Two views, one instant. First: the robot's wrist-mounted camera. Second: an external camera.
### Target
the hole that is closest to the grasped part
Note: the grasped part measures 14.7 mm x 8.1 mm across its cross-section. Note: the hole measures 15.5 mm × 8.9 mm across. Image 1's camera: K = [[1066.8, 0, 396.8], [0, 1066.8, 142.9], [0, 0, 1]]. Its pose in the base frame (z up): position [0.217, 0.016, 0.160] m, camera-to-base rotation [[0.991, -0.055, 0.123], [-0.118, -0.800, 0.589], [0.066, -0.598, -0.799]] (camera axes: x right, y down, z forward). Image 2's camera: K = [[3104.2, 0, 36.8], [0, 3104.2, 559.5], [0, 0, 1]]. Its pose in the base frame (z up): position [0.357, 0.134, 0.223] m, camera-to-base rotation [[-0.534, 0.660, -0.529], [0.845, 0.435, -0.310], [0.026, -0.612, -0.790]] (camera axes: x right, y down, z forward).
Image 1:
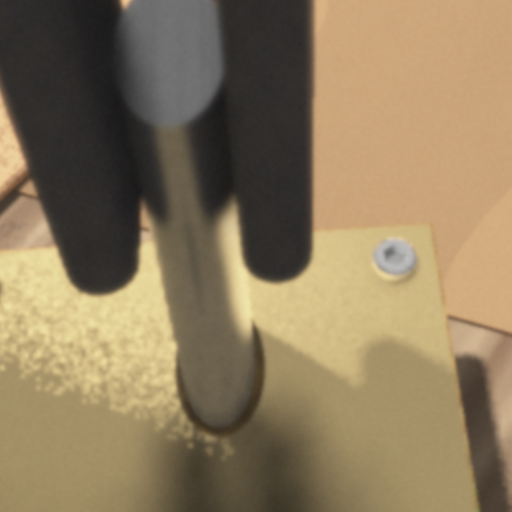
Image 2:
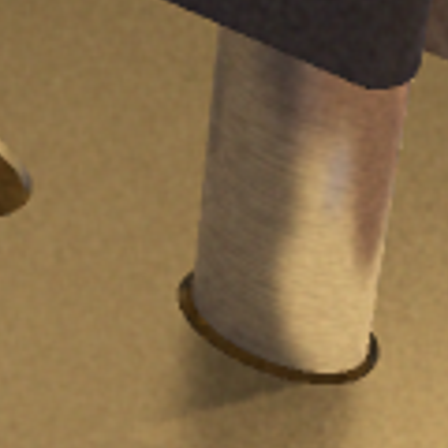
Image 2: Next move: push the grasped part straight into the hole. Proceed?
Yes. It's lined up and straight, so guide it straight in.
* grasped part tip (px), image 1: [219, 364]
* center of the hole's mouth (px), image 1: [220, 365]
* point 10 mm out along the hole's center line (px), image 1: [213, 324]
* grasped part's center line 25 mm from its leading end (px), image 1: [201, 250]
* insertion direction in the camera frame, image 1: [-0.07, 0.60, 0.80]
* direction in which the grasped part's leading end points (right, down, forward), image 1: [-0.07, 0.60, 0.80]
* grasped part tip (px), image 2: [278, 320]
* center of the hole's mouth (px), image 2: [277, 323]
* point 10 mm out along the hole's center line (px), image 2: [289, 231]
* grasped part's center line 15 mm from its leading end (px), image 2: [296, 181]
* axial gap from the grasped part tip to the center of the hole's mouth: 0.2 mm
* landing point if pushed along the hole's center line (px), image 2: [278, 322]
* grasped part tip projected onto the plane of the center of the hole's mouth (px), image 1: [219, 365]
